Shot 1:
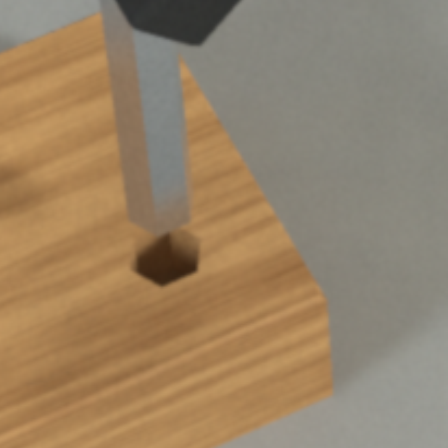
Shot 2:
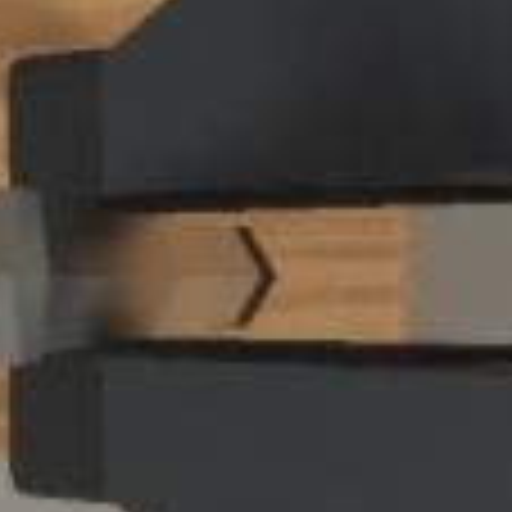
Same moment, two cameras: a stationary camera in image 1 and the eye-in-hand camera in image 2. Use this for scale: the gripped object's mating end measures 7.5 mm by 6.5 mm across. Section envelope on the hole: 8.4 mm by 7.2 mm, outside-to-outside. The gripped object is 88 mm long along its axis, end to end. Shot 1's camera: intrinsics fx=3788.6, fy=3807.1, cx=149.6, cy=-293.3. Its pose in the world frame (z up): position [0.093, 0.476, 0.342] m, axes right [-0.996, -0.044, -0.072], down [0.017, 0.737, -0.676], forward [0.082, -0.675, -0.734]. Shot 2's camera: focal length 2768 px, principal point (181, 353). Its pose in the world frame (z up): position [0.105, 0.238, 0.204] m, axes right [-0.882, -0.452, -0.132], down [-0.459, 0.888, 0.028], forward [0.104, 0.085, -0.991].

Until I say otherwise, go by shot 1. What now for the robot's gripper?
It's lined up and straight, so slide it straight in.

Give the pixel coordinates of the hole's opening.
(165, 254)

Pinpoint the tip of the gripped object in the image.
(161, 209)

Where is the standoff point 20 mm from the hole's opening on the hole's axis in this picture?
(151, 141)

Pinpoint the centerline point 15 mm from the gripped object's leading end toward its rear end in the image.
(150, 123)

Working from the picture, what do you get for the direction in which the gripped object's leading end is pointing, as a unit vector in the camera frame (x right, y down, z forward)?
[0.07, 0.68, 0.73]

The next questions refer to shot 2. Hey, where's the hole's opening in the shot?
(218, 276)

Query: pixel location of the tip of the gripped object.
(207, 275)

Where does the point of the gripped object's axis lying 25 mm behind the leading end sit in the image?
(155, 275)

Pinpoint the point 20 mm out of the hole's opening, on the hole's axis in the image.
(181, 276)

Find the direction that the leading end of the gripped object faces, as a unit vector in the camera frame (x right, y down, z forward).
[0.13, -0.03, 0.99]

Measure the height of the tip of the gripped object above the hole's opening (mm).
7.9

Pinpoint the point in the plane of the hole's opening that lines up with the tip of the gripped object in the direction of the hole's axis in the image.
(221, 275)

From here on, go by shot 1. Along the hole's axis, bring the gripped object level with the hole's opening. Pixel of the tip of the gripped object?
(166, 252)

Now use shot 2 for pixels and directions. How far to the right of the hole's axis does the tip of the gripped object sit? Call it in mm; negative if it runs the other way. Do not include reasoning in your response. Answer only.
0.2
